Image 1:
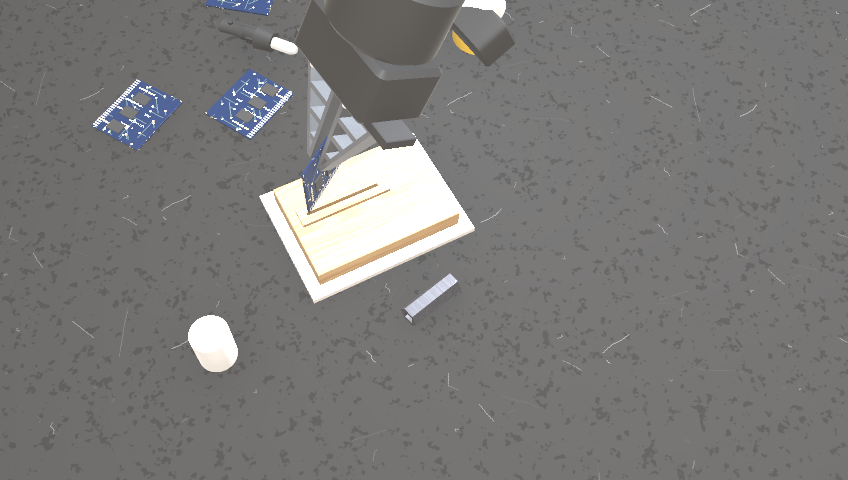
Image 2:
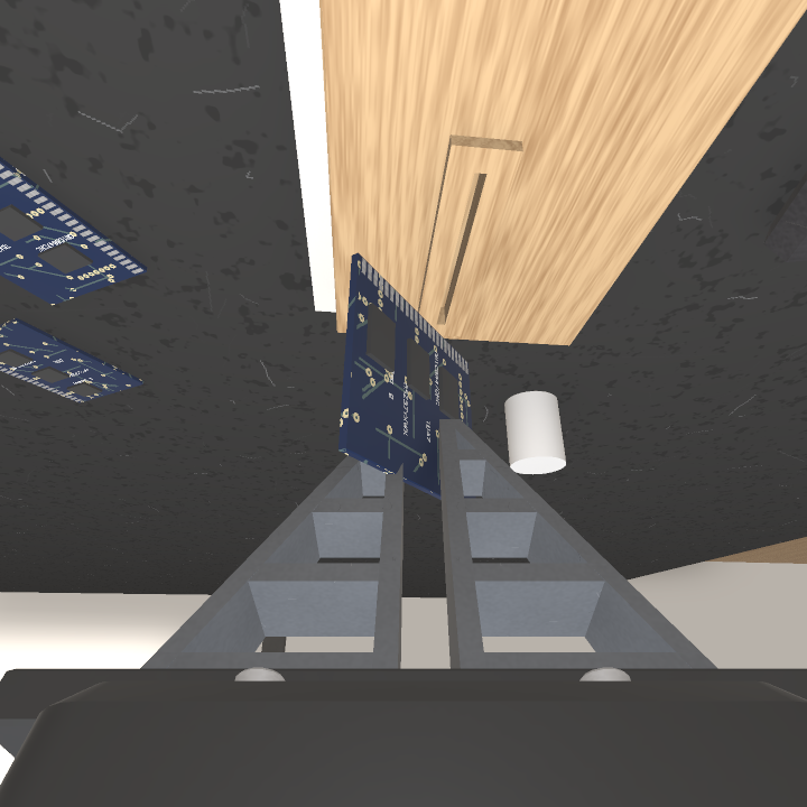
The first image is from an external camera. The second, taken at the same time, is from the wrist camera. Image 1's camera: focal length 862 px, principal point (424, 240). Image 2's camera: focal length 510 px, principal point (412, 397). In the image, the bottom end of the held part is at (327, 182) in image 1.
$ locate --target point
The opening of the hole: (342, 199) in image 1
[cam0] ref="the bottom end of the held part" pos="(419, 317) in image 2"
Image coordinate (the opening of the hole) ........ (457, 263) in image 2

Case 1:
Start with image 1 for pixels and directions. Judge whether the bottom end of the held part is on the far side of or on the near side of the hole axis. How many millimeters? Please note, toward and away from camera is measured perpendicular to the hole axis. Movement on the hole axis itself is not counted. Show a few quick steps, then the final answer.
Image 1: leading end at (327, 182), hole at (342, 199)
Image 2: leading end at (419, 317), hole at (457, 263)
Let g be the gap along the axis, d the offset away from image 1's camera, and s the offset to the right in image 1
s ≈ -8.2 mm
In image 1 it looks 11.2 mm out along the axis: 0.54 g + 0.84 d + 0.01 s = 11.2
In image 2 it looks 11.4 mm out along the axis: 0.75 g - 0.34 d - 0.56 s = 11.4
Solving: g = 11.7 mm, d = 5.9 mm
Answer: 5.9 mm to the far side

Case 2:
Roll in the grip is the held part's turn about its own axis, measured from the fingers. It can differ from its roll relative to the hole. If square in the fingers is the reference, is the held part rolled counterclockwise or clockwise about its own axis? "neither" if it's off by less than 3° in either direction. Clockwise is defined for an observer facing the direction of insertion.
counterclockwise

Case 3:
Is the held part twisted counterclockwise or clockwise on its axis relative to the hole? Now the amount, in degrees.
37° counterclockwise
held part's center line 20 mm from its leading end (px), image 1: (325, 164)
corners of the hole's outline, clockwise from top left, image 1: (306, 212), (376, 182), (378, 185), (307, 215)
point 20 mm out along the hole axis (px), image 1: (340, 181)
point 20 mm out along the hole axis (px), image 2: (460, 335)
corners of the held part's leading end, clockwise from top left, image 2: (353, 256), (359, 253), (467, 361), (462, 363)
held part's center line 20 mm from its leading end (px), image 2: (419, 394)
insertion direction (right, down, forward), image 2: [0.00, -0.90, 0.44]
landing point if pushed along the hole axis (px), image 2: (418, 277)
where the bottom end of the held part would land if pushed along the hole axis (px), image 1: (329, 192)

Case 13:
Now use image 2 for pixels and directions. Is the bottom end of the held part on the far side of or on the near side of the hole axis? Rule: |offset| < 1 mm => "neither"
far side

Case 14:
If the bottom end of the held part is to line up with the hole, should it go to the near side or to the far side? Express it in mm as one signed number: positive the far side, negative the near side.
-4.4
